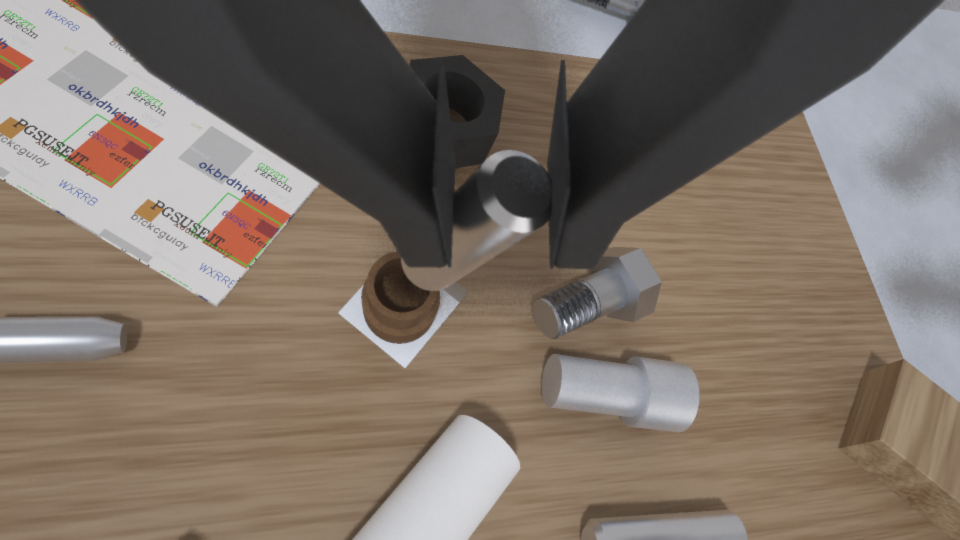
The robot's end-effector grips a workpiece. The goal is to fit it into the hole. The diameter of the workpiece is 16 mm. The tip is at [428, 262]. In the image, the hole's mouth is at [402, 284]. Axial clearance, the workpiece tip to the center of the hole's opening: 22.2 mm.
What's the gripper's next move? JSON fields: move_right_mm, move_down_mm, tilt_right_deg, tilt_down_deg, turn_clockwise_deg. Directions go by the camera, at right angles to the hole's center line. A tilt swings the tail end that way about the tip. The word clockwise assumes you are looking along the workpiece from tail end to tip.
{"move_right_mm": -6.1, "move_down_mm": 0.8, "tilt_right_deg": -14, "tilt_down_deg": 0, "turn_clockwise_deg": 0}
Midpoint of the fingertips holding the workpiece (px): [500, 213]
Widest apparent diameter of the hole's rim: 57 px
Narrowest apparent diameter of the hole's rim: 54 px
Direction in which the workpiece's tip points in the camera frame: [-0.39, 0.24, 0.89]
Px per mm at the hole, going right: 3.5
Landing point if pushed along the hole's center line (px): [423, 283]
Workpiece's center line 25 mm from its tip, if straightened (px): [436, 231]
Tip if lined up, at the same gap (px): [405, 264]
